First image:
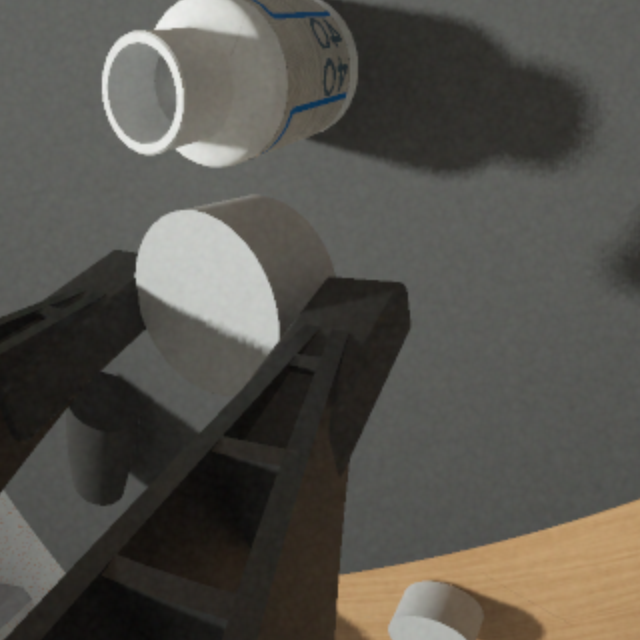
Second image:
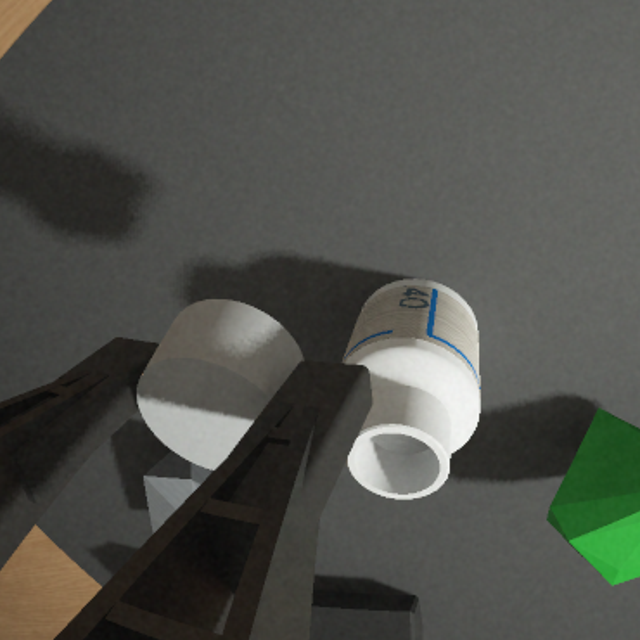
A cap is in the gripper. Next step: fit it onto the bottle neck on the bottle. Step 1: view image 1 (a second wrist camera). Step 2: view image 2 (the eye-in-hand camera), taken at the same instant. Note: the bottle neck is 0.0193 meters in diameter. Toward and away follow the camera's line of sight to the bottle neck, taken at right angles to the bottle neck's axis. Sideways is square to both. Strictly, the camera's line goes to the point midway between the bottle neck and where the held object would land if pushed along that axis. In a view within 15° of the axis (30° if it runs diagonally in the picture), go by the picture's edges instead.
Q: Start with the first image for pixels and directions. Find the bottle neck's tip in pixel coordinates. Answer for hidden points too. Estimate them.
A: (140, 93)
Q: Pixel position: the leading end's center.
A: (266, 278)
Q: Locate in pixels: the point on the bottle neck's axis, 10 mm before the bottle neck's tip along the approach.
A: (95, 102)
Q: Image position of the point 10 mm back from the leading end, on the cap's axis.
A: (223, 296)
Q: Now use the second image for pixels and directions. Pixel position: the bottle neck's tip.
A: (397, 465)
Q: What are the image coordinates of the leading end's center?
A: (236, 358)
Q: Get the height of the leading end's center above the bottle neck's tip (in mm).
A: 3.5
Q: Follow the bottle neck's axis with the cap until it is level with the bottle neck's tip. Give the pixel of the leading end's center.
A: (243, 347)
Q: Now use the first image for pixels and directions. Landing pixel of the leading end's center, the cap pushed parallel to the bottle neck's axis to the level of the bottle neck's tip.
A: (278, 270)
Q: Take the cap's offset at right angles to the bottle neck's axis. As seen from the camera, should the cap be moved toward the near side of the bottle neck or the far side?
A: far
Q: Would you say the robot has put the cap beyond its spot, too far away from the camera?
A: No
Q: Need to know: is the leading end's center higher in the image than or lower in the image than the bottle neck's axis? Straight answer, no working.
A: Lower
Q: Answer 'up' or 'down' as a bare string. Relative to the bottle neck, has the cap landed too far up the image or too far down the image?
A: down
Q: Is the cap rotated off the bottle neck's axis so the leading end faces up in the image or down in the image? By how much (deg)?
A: 7.6° down
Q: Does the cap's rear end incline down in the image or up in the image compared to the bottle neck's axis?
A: Up
